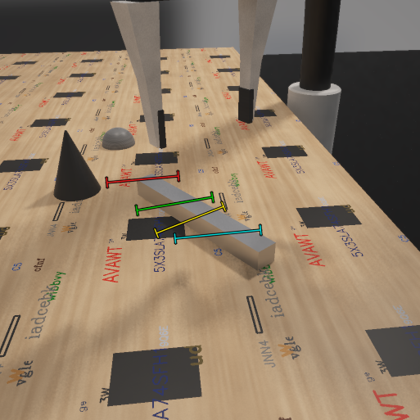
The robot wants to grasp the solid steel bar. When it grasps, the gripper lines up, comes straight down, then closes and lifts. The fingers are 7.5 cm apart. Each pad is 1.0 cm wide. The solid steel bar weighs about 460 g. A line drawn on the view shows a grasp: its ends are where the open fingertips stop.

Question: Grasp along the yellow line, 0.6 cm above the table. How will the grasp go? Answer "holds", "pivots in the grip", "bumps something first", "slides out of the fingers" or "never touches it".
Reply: holds
